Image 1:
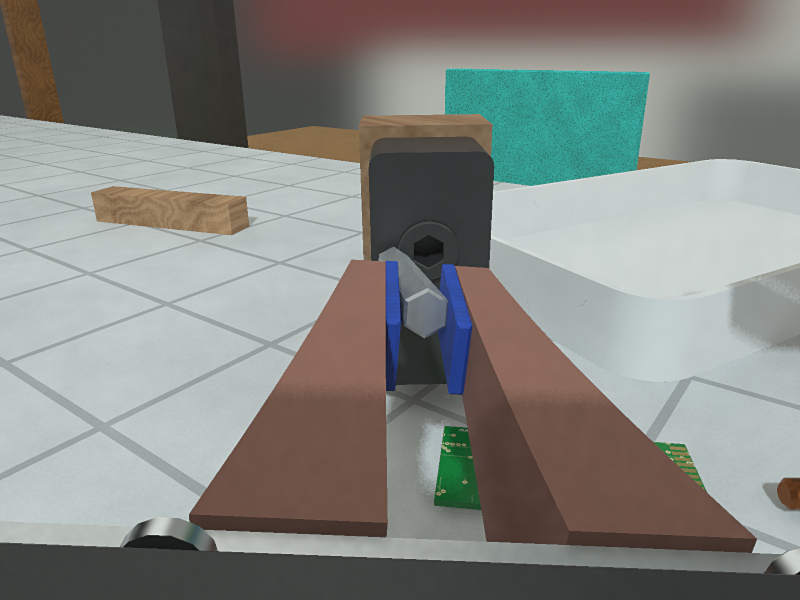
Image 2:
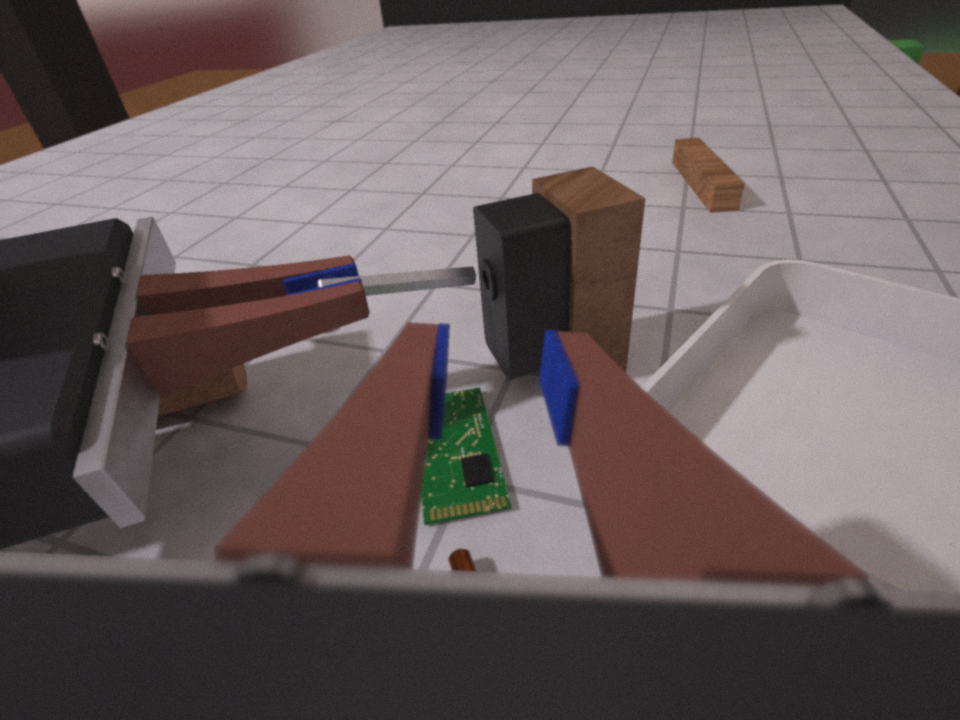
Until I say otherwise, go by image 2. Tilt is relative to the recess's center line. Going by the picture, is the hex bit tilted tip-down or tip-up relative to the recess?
tip-down
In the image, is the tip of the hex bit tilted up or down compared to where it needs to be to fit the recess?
down
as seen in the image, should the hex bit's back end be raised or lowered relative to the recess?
it should be lowered.
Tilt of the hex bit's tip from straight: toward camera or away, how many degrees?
Away, 10°
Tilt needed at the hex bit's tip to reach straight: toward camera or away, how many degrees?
Toward, 10°
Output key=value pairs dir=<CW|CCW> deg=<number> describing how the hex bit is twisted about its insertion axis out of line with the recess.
dir=CW deg=5
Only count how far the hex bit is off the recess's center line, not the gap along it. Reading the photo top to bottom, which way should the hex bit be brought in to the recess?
Toward the bottom
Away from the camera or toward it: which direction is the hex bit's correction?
Toward the camera.
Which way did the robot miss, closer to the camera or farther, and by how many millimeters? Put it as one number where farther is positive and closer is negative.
+8 mm
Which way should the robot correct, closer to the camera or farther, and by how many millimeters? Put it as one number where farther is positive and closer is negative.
-8 mm
